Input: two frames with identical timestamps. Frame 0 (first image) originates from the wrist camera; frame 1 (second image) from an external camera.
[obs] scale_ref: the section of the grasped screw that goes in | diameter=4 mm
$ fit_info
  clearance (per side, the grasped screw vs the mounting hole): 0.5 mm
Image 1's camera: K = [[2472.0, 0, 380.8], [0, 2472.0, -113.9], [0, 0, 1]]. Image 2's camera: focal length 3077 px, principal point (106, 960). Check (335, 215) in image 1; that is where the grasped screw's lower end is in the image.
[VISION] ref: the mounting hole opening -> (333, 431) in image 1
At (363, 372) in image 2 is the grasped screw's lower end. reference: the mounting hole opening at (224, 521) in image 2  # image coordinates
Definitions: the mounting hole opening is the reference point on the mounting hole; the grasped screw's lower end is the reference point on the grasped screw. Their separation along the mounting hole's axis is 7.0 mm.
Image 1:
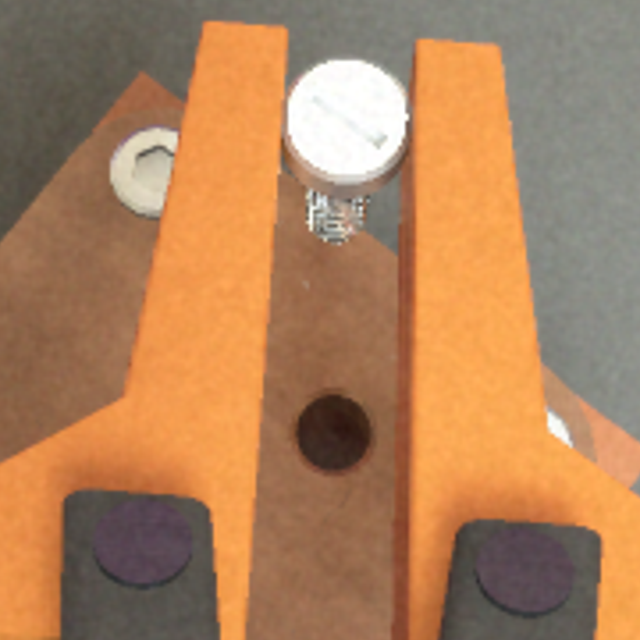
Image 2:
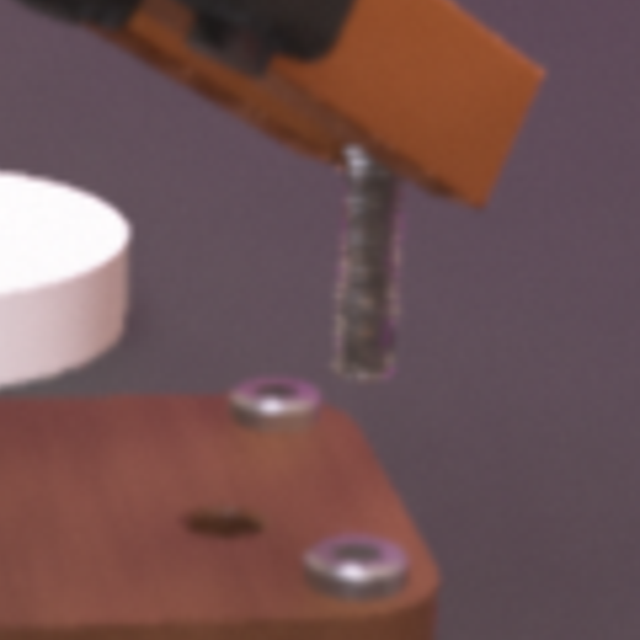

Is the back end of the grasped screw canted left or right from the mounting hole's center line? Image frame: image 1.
Left
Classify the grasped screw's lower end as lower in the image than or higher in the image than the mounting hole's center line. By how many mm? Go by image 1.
Higher, 13 mm
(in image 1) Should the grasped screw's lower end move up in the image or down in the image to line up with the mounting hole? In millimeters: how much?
Down, 13 mm
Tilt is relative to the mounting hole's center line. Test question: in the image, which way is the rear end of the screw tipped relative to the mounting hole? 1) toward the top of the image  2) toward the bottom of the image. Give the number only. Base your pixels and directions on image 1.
1
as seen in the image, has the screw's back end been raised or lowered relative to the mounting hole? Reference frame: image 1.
it's been raised.
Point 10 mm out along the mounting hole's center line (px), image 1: (342, 409)
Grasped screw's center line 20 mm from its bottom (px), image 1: (345, 128)
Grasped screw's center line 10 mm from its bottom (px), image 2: (372, 221)
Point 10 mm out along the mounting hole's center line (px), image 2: (229, 371)
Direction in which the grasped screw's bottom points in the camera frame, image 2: [-0.02, 0.89, 0.45]
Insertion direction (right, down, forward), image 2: [-0.01, 0.88, 0.48]
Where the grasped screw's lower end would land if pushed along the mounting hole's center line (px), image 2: (357, 474)
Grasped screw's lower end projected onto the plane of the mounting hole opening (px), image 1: (329, 237)
